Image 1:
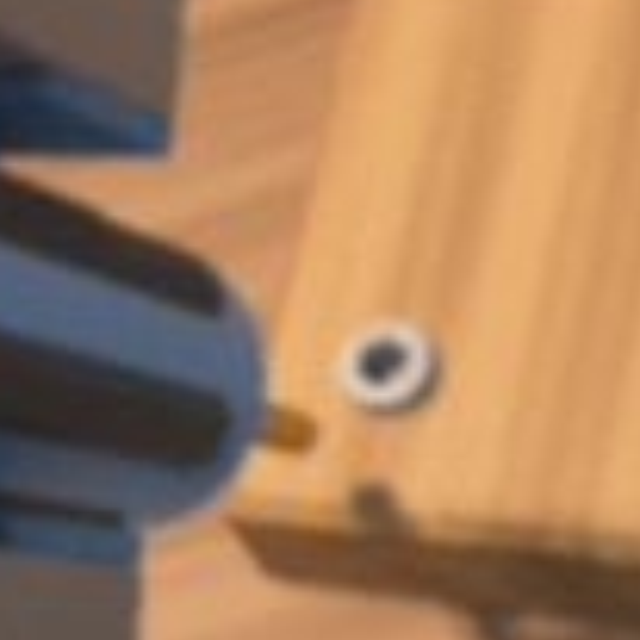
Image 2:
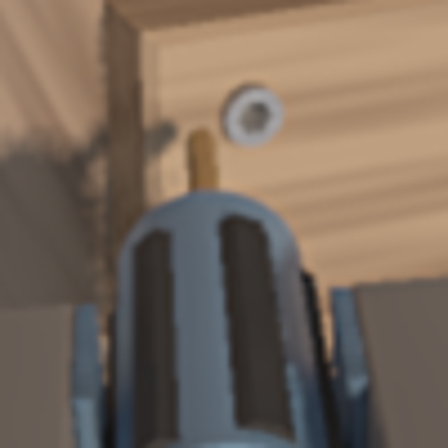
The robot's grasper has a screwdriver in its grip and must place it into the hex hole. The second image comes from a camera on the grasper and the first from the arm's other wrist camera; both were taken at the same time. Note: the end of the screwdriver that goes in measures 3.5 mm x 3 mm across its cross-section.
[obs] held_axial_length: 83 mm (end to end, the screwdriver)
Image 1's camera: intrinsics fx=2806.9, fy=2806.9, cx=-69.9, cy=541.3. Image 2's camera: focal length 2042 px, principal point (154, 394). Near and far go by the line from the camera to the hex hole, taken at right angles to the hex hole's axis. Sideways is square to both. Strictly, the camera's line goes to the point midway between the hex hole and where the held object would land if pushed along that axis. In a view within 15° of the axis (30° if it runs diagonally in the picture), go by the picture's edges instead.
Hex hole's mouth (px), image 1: (382, 362)
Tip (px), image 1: (300, 433)
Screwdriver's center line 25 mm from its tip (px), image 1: (176, 399)
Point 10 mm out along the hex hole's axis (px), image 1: (351, 302)
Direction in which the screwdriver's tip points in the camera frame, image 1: [0.44, 0.06, 0.89]
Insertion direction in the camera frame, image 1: [0.37, 0.39, 0.84]
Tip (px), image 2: (200, 140)
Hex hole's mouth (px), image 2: (255, 118)
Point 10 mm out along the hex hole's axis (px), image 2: (289, 149)
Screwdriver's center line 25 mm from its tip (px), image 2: (208, 237)
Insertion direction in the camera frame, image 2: [-0.35, -0.47, 0.81]
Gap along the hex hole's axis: 8 mm
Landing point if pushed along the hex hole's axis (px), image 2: (175, 114)
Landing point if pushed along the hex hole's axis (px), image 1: (327, 477)
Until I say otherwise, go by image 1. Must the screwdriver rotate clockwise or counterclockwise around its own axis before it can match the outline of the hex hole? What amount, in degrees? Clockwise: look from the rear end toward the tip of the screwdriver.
Can't tell exactly from this view: probably between 8° clockwise and 28° counterclockwise. I'd look again from closer, or from another side.
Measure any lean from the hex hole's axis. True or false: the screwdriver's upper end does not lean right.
true
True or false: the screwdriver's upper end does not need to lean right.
false
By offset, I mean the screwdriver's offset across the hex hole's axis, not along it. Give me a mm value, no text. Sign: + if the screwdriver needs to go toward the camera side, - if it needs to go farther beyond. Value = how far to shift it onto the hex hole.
-6
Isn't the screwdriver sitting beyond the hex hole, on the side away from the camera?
No
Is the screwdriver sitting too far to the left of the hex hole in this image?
Yes
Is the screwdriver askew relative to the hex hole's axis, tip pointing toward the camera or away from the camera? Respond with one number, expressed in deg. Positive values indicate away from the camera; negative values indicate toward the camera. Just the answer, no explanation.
15
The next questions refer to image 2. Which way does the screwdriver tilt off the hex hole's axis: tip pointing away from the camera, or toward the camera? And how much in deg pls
14° away
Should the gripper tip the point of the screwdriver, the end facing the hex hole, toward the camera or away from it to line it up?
Toward the camera
